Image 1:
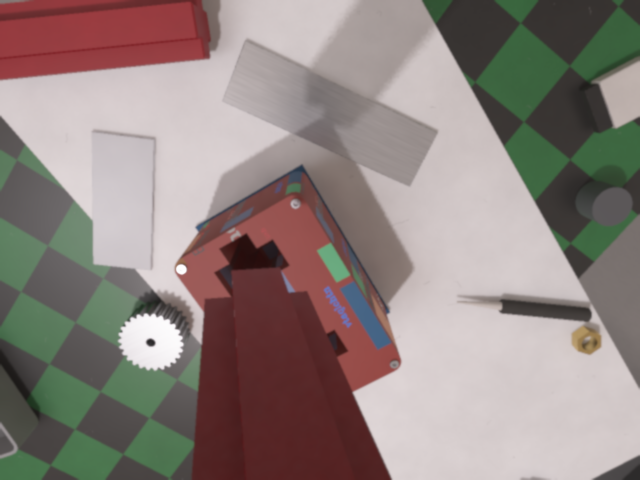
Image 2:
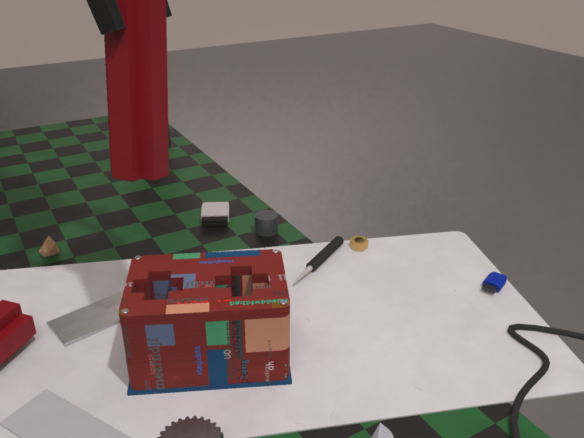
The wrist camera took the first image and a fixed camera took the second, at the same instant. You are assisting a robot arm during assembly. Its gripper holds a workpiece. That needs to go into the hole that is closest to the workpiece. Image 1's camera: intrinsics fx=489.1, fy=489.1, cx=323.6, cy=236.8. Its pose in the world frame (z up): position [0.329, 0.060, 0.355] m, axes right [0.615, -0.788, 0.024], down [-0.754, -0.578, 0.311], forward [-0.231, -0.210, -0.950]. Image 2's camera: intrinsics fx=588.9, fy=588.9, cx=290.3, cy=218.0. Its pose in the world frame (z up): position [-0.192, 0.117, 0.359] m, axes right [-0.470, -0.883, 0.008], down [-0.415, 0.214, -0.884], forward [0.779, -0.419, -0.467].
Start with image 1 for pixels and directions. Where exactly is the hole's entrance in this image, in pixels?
[251, 269]
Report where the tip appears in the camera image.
[257, 315]
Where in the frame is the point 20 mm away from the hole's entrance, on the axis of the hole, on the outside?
[247, 282]
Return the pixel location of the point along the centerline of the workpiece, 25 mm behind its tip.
[262, 343]
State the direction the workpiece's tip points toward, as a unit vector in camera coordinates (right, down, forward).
[-0.20, -0.27, 0.94]
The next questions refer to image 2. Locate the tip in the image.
[139, 175]
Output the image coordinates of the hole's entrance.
[157, 284]
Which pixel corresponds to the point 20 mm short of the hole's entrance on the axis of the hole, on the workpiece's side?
[155, 264]
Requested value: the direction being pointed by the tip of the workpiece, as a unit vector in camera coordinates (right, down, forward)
[-0.05, 0.95, 0.30]
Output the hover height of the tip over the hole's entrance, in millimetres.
91.2
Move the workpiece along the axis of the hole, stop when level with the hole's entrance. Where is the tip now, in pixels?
[151, 272]
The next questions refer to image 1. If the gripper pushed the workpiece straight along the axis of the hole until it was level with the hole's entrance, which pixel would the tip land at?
[273, 244]
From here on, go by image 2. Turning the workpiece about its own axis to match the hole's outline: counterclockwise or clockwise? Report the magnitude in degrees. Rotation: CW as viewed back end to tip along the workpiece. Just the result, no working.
30.4° counterclockwise
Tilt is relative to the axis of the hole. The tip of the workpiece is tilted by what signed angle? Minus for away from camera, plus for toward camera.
+9.3°
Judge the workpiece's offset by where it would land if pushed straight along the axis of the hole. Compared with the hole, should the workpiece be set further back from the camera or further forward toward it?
Further forward
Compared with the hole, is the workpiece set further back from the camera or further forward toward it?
Further back
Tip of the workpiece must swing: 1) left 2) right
2
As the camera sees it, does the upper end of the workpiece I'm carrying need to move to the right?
No
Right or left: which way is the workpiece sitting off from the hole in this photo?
left
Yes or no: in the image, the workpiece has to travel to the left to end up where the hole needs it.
No
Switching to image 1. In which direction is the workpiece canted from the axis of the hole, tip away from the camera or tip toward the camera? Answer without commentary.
Away
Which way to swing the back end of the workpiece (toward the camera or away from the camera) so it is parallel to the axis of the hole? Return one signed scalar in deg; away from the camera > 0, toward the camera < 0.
+5.0
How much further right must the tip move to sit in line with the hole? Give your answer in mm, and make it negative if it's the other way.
-8.6
